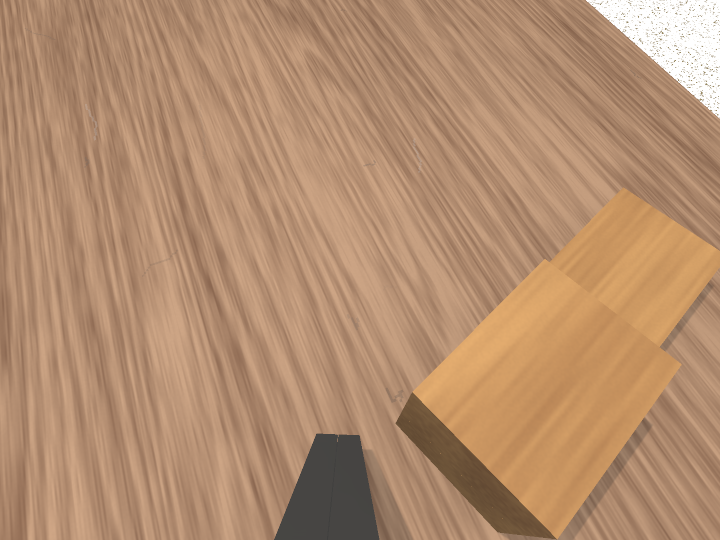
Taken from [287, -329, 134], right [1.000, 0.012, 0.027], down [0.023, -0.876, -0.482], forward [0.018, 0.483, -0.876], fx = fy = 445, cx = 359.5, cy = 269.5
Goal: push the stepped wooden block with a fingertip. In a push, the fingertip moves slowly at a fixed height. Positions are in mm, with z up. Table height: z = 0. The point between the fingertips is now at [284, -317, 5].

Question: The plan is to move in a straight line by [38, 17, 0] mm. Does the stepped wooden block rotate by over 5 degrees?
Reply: No

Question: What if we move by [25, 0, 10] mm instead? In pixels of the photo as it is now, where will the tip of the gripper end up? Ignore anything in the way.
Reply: [437, 459]

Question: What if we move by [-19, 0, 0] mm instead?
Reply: [267, 460]
